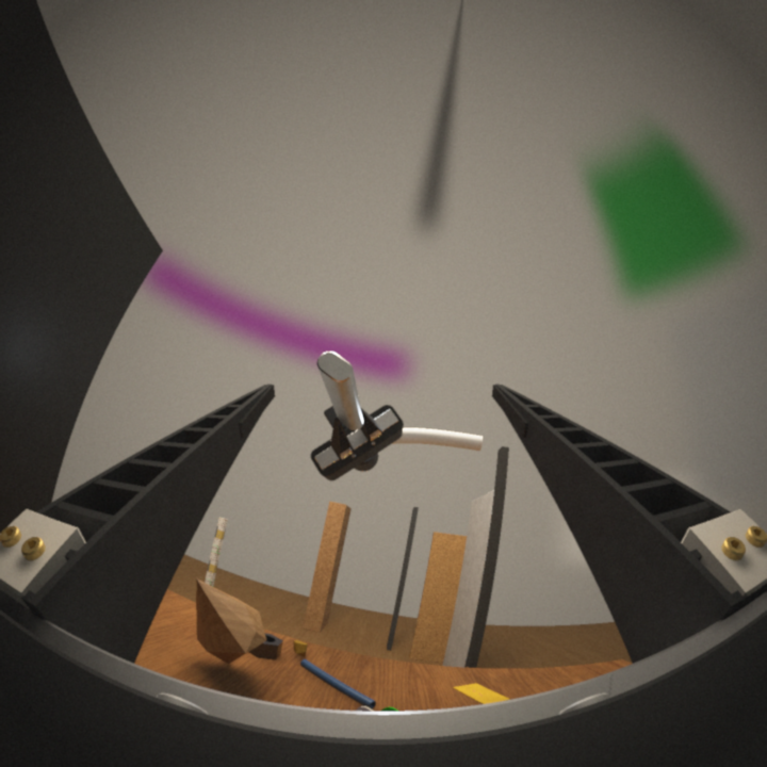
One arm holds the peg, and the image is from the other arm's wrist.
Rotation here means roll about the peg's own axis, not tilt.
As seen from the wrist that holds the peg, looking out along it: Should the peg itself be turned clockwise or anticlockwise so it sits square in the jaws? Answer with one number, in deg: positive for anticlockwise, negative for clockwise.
18.0
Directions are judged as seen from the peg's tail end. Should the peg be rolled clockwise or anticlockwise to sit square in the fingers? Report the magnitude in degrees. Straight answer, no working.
18.0° anticlockwise
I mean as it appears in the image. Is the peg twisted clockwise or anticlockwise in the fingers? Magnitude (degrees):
18.0° anticlockwise
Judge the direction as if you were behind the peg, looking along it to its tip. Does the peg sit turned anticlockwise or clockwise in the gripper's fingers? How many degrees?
18.0° clockwise
